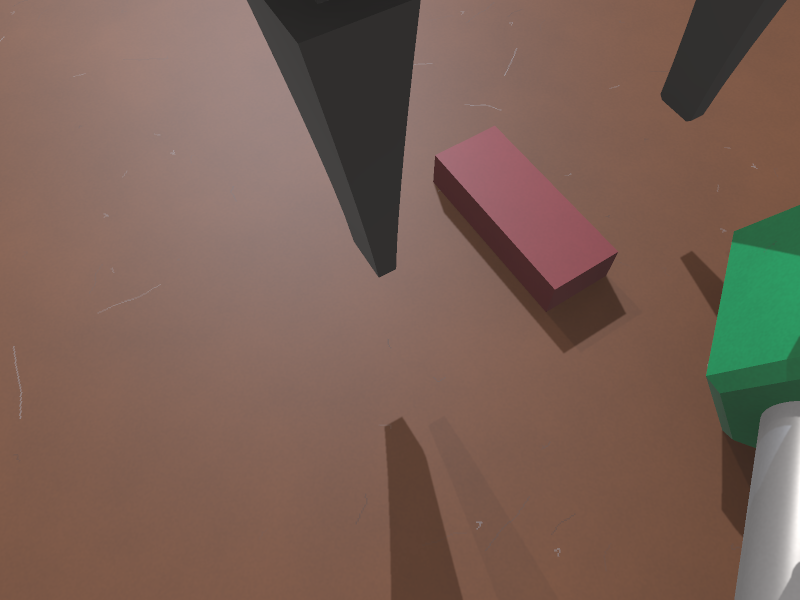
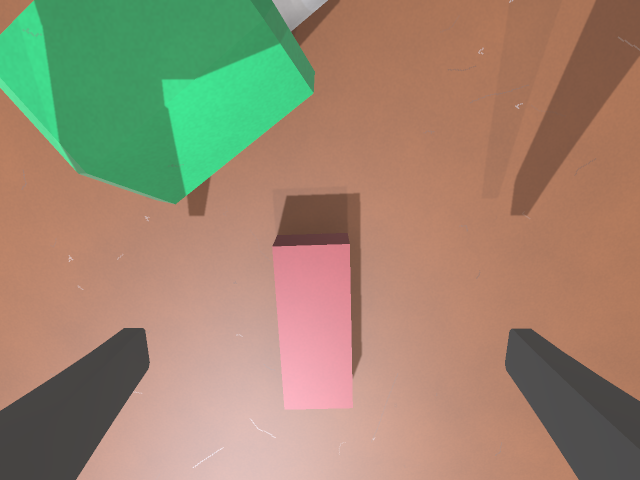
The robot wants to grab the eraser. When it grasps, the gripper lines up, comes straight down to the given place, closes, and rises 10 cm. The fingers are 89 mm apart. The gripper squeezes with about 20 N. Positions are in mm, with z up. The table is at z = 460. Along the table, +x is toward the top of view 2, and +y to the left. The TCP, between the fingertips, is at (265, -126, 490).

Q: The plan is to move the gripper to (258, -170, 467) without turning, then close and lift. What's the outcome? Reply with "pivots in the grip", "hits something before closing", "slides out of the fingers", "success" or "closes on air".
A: hits something before closing

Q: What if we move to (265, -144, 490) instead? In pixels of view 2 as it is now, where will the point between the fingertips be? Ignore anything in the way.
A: (398, 347)

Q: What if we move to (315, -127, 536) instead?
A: (343, 149)
